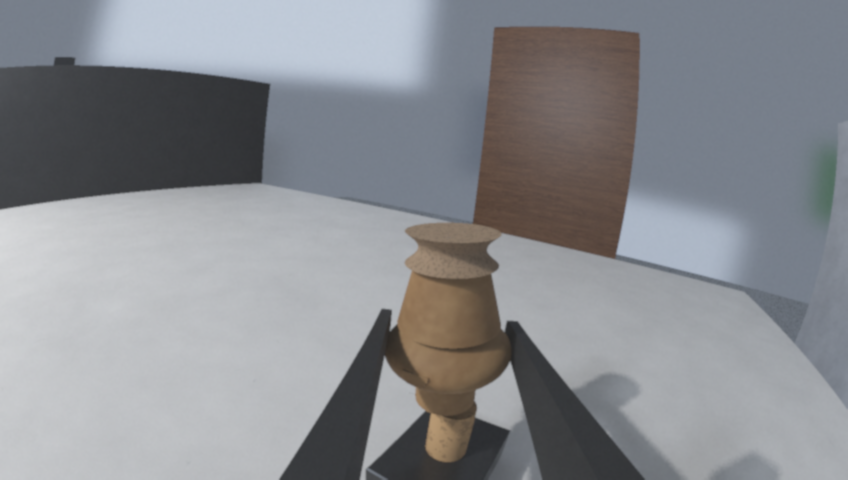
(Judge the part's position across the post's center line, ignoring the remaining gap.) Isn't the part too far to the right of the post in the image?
No
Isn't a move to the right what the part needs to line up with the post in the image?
Yes
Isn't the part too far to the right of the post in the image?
No
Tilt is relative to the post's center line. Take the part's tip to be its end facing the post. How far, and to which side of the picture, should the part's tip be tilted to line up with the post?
5° to the left
